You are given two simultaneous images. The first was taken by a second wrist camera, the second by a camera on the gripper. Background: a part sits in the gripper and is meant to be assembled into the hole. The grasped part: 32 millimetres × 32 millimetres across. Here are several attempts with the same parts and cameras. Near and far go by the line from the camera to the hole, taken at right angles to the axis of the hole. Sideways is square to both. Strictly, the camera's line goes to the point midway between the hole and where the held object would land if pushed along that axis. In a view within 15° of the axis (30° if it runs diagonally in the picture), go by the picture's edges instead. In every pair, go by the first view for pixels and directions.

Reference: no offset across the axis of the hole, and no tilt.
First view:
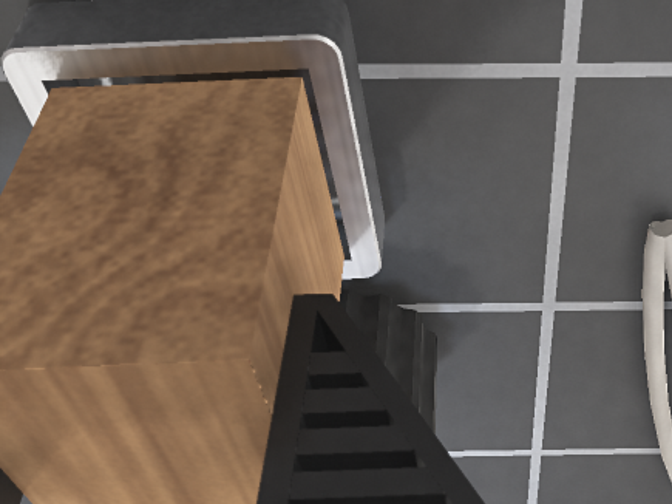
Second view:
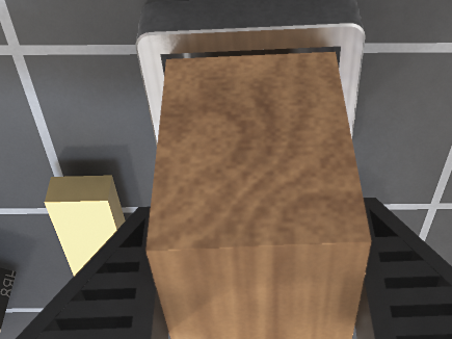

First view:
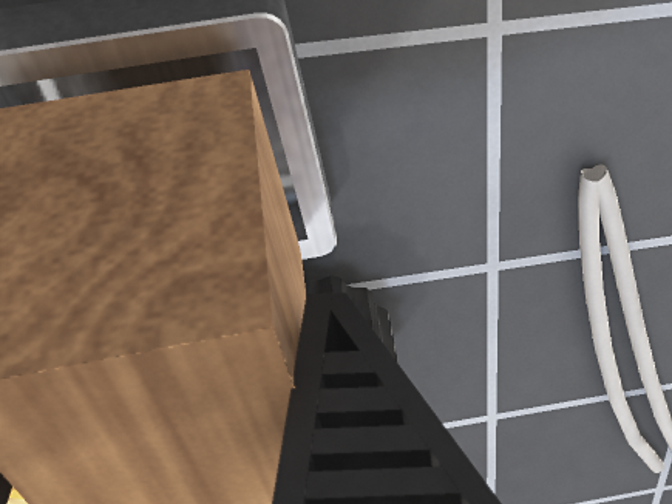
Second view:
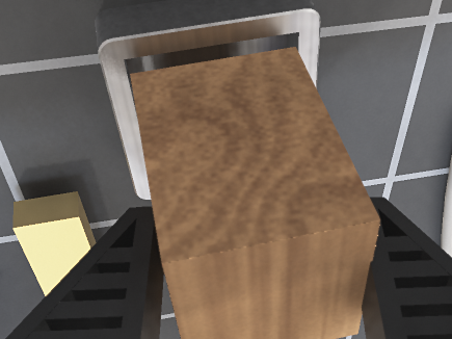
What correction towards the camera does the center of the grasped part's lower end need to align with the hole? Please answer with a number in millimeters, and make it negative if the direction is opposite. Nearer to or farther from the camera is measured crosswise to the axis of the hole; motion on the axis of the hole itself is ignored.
0
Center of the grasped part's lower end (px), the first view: [164, 187]
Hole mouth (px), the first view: [166, 172]
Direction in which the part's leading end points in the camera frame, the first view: [-0.22, -0.75, 0.62]

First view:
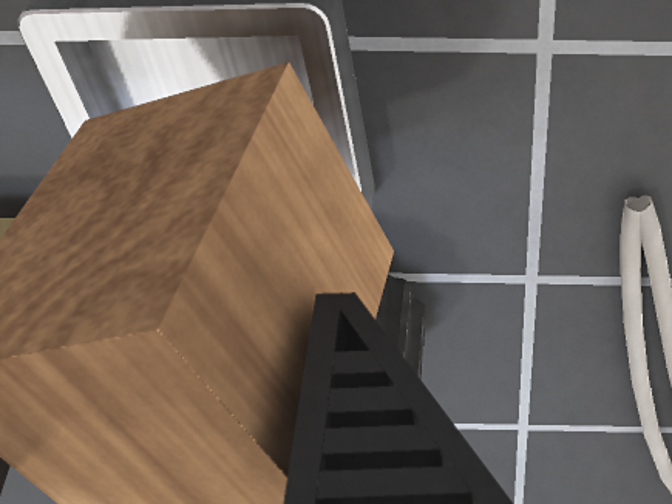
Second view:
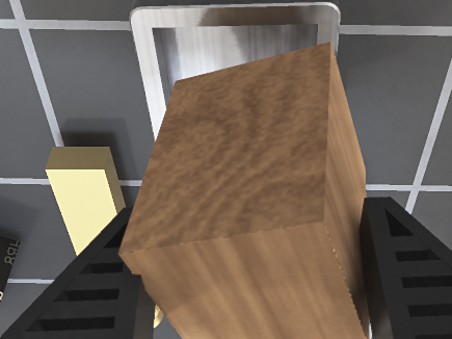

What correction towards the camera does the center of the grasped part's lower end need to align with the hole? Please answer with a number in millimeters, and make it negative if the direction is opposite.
-4
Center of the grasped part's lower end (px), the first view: [246, 188]
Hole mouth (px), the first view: [210, 141]
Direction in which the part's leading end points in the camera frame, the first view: [0.11, -0.75, 0.65]
